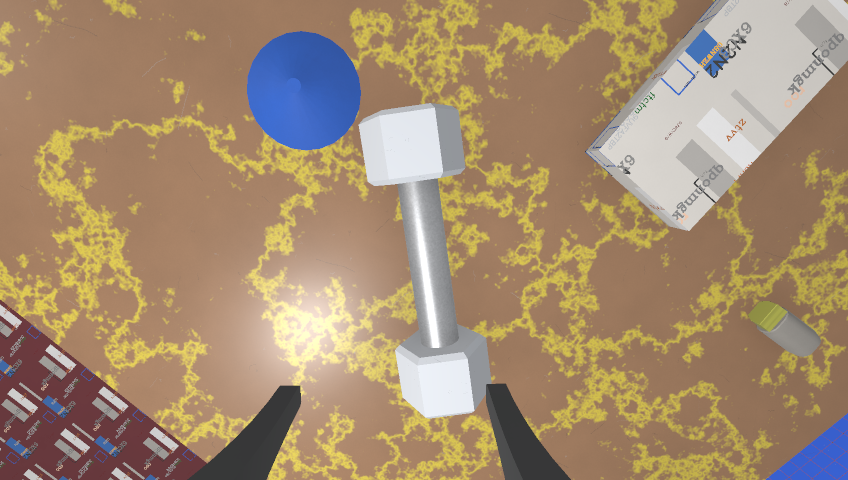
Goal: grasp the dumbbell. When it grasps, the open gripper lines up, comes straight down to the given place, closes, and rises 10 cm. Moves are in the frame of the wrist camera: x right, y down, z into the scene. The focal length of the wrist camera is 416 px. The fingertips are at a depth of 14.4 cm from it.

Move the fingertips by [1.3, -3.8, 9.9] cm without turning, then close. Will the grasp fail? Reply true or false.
true

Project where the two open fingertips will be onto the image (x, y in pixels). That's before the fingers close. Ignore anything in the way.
[373, 265] and [483, 265]
